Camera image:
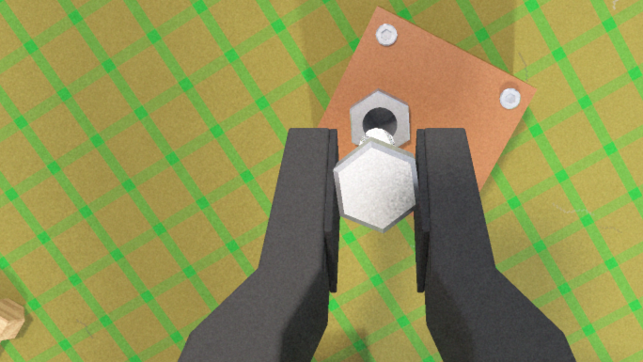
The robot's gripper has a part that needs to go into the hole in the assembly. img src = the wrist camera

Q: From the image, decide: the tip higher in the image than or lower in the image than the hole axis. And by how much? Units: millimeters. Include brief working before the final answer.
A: Tip at (377, 145), hole at (379, 124)
Gap along the axis ≈ 25.7 mm
Pushed straight in, it lands at (378, 125)
Its miss has a component of 0.9 px toward the bottom of the picture
Scale that way ≈ 3.74 px/mm
Offset = 0.9 / 3.74 = 0.2 mm
=> Lower, 0.2 mm
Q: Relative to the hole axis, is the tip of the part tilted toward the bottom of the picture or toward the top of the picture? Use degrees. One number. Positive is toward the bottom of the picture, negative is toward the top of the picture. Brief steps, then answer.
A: Tip at (377, 145)
50 mm back along its center line: (377, 183)
If it were straight, that would be at (372, 209)
The difference has a component of 25.1 px toward the top of the picture
At about 6.14 px/mm, that's 25.1 / 6.14 = 4.1 mm
Its rear end leans asin(4.1 / 50) = 5° that way, so its tip points toward the bottom of the picture
=> 5
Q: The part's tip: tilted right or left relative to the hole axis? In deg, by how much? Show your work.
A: Tip at (377, 145)
50 mm back along its center line: (377, 183)
If it were straight, that would be at (372, 209)
The difference has a component of 4.9 px right
At about 6.38 px/mm, that's 4.9 / 6.38 = 0.8 mm
Its rear end leans asin(0.8 / 50) = 1° that way, so its tip points left
=> Left, 1 degree
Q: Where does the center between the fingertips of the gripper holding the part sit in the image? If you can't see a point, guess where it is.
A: (376, 162)
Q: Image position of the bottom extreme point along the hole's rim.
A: (379, 141)
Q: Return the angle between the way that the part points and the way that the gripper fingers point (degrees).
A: 40 degrees
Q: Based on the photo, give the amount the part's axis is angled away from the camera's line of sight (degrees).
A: 7 degrees
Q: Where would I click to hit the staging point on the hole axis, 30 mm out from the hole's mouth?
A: (378, 148)
